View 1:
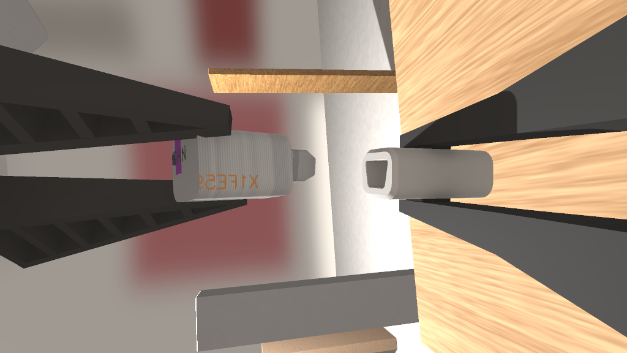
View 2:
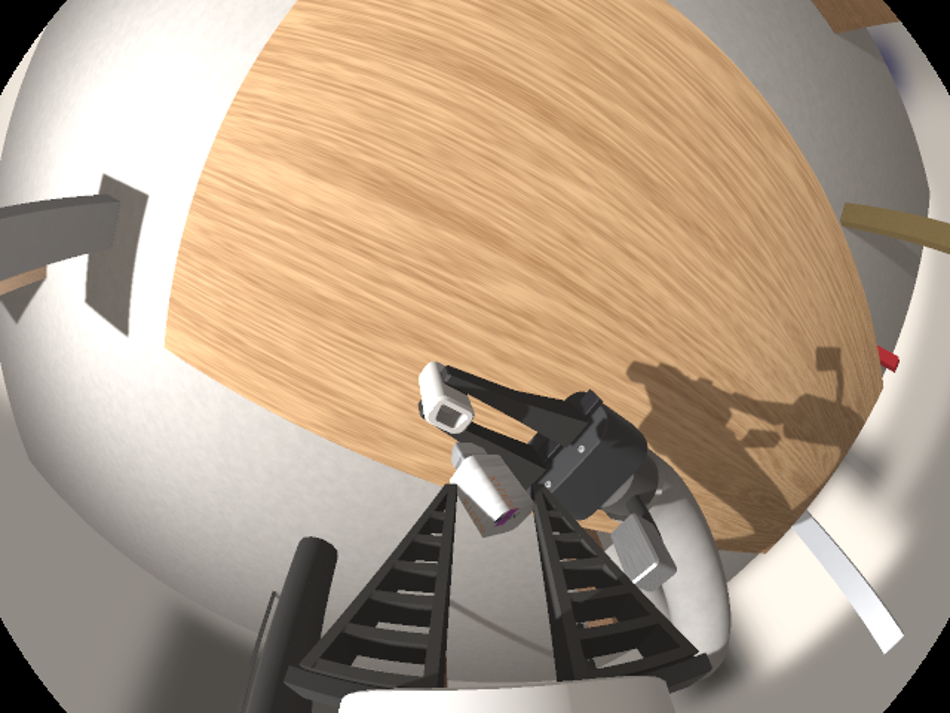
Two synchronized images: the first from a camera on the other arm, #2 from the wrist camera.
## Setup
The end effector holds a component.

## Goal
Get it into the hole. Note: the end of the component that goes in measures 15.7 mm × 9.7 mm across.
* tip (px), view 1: [307, 168]
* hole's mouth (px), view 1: [375, 173]
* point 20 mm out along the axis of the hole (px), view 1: [324, 173]
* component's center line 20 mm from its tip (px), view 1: [255, 167]
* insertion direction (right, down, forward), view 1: [0.95, 0.01, 0.33]
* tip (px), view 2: [460, 447]
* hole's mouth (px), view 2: [450, 417]
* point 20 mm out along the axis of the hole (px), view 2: [456, 441]
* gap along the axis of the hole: 26 mm
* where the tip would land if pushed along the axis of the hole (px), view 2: [451, 414]
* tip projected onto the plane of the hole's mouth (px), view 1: [375, 169]
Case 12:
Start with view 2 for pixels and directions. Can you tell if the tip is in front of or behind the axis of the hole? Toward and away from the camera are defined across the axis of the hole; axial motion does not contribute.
in front
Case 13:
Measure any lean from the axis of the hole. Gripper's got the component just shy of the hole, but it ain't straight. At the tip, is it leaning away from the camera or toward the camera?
Toward
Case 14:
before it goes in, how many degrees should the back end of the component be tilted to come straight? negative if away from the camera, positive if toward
+15°
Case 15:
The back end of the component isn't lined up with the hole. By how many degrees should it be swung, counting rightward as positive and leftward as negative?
-13°
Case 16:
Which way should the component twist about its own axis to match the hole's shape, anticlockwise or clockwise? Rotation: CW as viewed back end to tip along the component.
clockwise
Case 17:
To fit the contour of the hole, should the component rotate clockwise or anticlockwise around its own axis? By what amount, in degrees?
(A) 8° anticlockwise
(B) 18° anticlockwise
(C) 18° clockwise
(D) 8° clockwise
D
